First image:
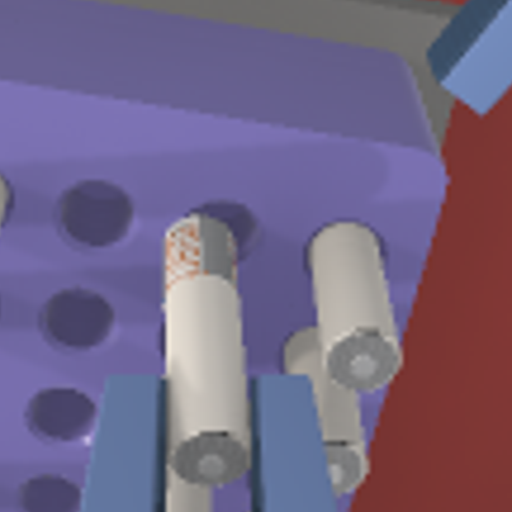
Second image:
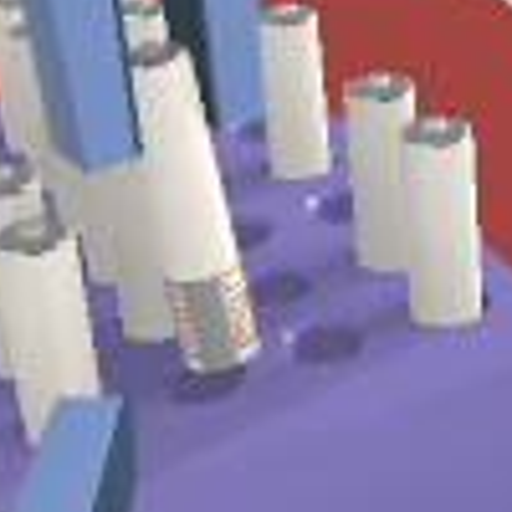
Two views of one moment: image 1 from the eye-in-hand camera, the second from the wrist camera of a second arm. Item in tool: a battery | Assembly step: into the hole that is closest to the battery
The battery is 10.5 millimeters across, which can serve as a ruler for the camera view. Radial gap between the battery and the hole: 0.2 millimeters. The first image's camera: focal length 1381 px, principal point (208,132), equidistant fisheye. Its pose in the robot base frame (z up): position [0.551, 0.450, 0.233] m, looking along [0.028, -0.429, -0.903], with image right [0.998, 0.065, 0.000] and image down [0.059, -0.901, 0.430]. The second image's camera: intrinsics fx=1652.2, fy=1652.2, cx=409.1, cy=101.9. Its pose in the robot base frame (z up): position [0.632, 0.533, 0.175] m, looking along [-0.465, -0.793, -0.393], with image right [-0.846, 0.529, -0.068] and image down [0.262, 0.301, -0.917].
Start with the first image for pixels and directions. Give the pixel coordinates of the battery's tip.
(198,242)
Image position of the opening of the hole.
(221,238)
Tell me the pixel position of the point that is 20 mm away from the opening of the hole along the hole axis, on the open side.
(223,310)
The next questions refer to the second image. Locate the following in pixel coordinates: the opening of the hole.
(199,377)
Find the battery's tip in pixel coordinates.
(222,355)
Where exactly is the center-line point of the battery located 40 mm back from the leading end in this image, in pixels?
(155,84)
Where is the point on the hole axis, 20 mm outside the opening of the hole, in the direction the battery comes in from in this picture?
(182,250)
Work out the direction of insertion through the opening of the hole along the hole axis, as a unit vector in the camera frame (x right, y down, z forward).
[0.07, 0.92, 0.39]
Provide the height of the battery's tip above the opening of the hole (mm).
2.5 mm
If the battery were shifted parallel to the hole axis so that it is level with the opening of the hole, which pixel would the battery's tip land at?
(224,370)
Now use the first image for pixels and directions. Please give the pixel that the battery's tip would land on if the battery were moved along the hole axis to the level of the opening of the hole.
(198,233)
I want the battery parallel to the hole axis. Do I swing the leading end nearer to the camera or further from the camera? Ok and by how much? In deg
Further, 9 degrees
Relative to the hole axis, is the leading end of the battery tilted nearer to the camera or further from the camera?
Nearer
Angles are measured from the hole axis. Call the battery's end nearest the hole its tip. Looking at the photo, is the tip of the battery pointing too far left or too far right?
It's pointing too far left.
